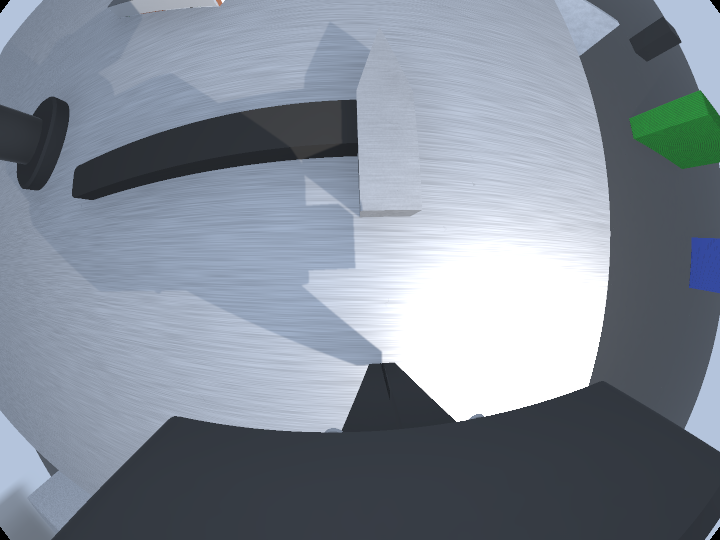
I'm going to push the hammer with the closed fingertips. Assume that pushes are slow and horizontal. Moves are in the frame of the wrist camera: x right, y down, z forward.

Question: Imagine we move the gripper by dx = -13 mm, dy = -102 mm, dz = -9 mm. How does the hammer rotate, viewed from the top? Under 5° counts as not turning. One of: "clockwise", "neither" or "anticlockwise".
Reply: neither
